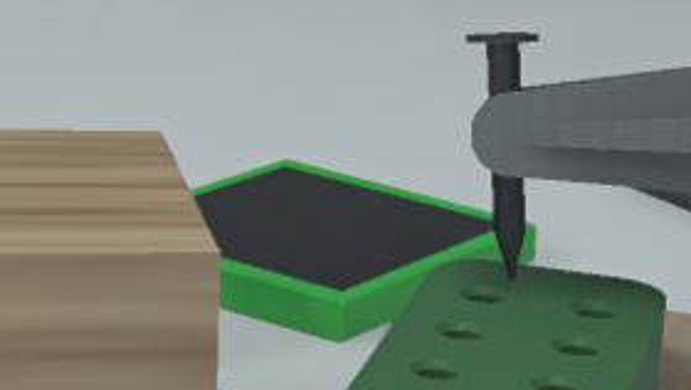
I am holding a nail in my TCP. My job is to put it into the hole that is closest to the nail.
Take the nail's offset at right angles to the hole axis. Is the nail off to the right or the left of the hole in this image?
The right

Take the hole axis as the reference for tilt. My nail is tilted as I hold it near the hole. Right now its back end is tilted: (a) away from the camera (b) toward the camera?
a

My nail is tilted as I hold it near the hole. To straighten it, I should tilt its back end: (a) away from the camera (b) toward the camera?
b

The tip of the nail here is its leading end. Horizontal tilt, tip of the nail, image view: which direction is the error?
Right

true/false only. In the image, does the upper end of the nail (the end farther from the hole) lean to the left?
true
